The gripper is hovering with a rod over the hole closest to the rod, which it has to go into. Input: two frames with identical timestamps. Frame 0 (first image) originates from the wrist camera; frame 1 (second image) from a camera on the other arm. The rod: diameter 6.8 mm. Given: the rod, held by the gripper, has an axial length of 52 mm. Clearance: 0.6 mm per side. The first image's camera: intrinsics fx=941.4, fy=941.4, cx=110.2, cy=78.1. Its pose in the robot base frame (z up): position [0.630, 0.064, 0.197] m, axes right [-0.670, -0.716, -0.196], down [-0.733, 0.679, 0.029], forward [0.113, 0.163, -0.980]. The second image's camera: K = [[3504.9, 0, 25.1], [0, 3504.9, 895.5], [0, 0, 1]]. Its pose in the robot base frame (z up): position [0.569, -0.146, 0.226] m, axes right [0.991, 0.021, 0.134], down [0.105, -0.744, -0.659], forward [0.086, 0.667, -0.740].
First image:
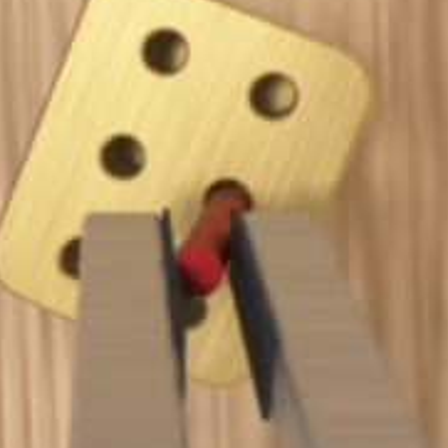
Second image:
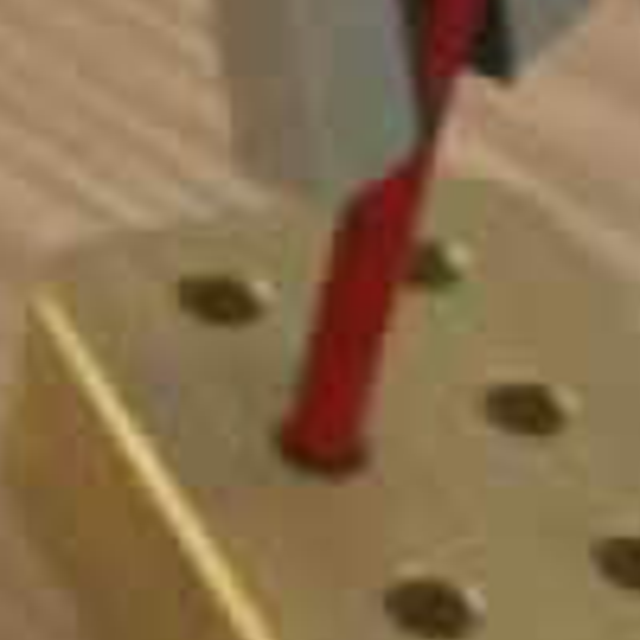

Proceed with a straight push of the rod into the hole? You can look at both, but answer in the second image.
Yes. It's lined up and straight, so push it straight in.
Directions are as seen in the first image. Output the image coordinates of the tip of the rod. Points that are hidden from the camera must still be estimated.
(227, 205)
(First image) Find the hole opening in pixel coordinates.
(227, 203)
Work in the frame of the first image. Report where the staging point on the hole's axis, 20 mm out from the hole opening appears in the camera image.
(218, 223)
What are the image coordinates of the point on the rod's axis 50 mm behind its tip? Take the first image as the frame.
(198, 268)
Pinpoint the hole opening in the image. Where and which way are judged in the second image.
(322, 443)
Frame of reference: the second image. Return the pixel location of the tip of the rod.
(320, 440)
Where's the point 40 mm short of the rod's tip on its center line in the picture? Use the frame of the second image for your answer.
(418, 62)
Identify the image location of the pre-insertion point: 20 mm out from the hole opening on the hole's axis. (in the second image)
(369, 264)
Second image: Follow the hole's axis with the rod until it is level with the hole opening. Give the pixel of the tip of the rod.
(320, 441)
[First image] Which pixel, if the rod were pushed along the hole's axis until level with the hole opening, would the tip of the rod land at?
(227, 205)
